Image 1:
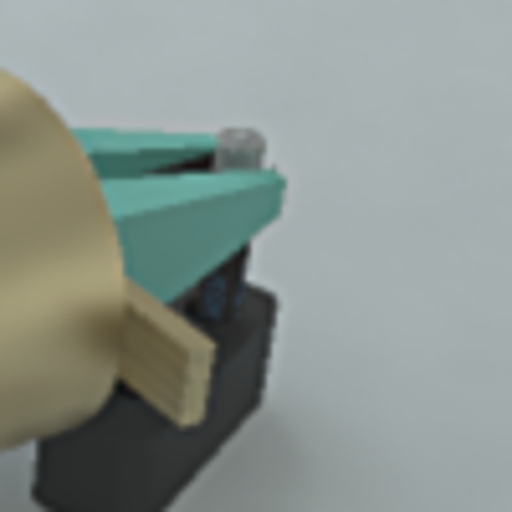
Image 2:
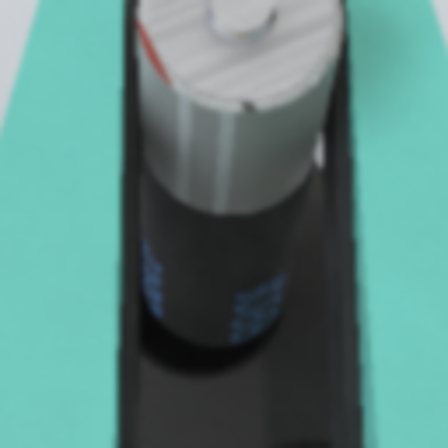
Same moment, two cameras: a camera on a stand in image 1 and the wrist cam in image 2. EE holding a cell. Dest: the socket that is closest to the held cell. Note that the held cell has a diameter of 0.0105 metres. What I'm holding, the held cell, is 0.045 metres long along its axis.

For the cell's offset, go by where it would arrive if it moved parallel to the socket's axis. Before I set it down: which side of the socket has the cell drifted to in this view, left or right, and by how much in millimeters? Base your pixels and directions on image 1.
Right, 1.9 millimeters
